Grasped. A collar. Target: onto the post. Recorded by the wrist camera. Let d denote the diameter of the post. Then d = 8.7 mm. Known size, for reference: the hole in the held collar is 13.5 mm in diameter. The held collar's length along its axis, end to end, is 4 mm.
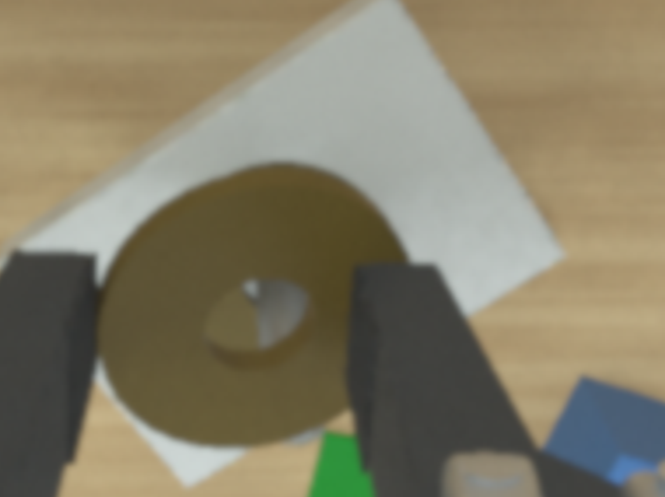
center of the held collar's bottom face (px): (252, 306)
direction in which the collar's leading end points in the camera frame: [-0.23, -0.58, 0.78]
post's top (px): (296, 427)
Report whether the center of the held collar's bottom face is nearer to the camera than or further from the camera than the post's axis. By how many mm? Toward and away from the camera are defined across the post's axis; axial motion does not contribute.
nearer, 23.2 mm
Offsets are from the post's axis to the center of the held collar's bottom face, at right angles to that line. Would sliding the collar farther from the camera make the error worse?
No
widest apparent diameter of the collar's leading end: 321 px
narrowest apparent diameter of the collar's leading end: 249 px
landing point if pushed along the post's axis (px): (251, 272)
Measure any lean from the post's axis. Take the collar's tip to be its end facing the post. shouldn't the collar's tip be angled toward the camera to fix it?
no
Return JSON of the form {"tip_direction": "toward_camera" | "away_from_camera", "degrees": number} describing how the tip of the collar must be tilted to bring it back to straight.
{"tip_direction": "away_from_camera", "degrees": 12}
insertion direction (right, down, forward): [-0.02, -0.43, 0.90]
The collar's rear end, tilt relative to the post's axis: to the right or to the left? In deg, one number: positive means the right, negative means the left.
11
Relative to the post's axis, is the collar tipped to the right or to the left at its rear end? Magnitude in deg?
right, 11 deg
